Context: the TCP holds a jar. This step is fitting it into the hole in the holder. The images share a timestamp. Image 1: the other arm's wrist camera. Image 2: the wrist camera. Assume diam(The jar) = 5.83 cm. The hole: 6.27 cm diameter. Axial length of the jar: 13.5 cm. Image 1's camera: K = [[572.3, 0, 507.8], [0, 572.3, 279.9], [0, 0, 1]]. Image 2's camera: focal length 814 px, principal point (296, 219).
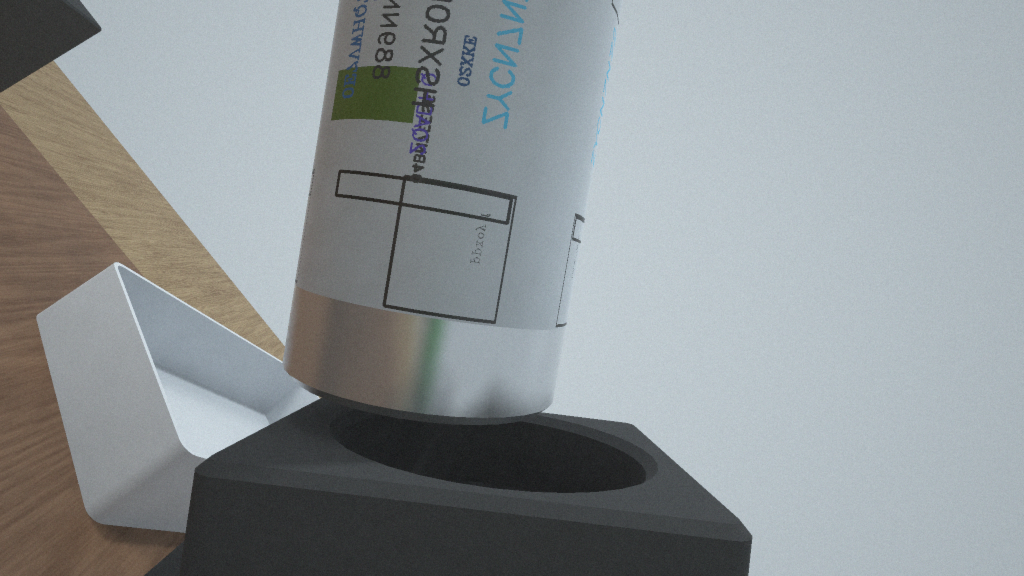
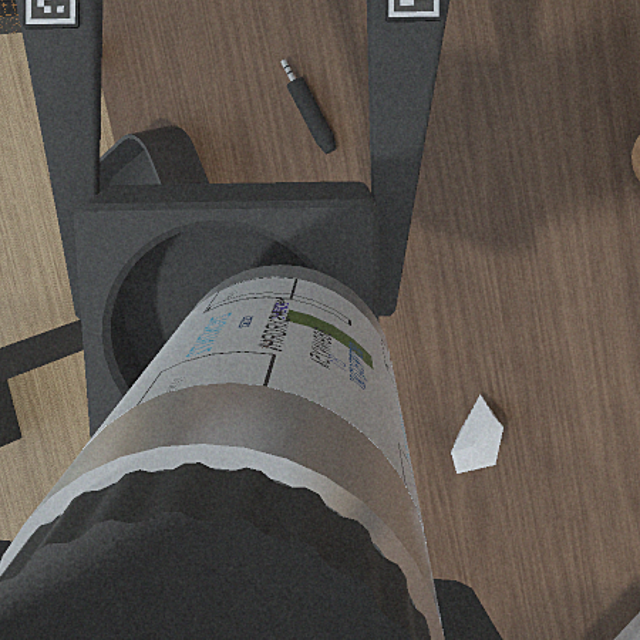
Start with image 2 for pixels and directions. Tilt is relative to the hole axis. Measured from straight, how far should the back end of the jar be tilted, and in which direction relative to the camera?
4°, away from the camera

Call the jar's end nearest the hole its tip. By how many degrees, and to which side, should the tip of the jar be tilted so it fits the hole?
3° to the left

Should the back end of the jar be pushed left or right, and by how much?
Right, 3°

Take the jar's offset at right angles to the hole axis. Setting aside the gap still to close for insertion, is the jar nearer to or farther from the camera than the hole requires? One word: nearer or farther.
farther

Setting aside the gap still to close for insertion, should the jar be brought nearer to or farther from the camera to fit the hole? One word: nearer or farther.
nearer
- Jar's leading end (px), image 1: (421, 384)
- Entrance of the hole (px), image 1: (494, 437)
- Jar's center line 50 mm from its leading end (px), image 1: (458, 159)
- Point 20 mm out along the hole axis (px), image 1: (506, 342)
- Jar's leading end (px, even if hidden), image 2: (282, 369)
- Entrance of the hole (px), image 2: (221, 337)
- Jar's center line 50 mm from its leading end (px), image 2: (265, 442)
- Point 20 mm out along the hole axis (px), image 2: (212, 364)
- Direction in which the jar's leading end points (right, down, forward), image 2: [0.06, -0.13, 0.99]
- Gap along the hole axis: 8 mm
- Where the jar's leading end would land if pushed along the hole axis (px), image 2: (283, 358)
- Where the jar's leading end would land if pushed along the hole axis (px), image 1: (416, 420)

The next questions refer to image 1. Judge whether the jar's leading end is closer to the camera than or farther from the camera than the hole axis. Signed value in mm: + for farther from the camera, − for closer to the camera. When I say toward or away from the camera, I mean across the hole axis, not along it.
7

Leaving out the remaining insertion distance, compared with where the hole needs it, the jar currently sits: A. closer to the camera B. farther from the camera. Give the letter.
B
